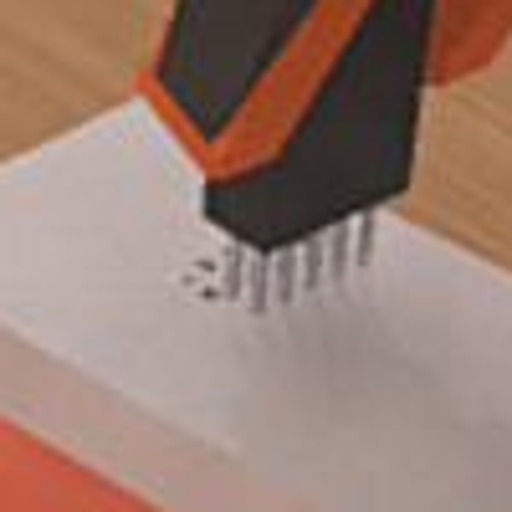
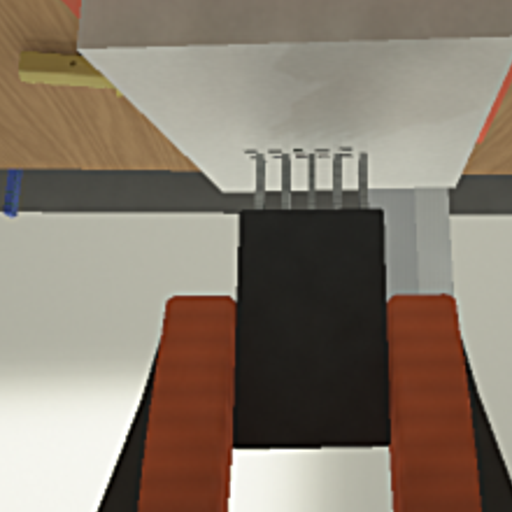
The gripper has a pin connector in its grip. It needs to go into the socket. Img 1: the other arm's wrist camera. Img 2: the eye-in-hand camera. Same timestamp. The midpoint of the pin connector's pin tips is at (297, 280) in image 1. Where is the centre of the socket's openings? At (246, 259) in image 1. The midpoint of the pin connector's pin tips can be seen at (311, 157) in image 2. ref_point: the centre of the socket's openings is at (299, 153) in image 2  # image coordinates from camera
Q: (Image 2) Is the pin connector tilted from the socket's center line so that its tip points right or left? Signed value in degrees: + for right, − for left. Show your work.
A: Tip at (311, 157)
20 mm back along its center line: (311, 367)
If it were straight, that would be at (311, 367)
The difference has a component of 0.3 px right
At about 10.82 px/mm, that's 0.3 / 10.82 = 0.0 mm
Its back end leans asin(0.0 / 20) = 0° that way
So: 0

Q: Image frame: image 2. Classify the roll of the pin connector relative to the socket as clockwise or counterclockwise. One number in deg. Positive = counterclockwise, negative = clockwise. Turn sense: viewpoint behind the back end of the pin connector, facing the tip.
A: -5

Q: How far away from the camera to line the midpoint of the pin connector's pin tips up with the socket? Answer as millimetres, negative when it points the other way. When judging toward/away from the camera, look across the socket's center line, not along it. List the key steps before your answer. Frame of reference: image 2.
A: Image 2: tip at (311, 157), socket at (299, 153)
Image 1: tip at (297, 280), socket at (246, 259)
Let g be the gap along the axis, d the offset away from image 2's camera, and s the offset to the right in image 2
s ≈ 1.3 mm
In image 2 it looks 0.3 mm out along the axis: 0.97 g + 0.24 d = 0.3
In image 1 it looks 3.6 mm across the axis (right is positive): -0.73 d - 0.69 s = 3.6
Solving: g = 1.8 mm, d = -6.2 mm
So: 6.2
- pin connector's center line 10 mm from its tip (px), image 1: (312, 150)
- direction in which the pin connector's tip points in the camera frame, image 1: [-0.05, 0.76, 0.65]
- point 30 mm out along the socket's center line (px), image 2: (297, 456)
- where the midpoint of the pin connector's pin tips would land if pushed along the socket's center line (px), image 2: (311, 139)
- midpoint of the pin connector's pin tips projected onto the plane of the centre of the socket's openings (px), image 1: (294, 303)
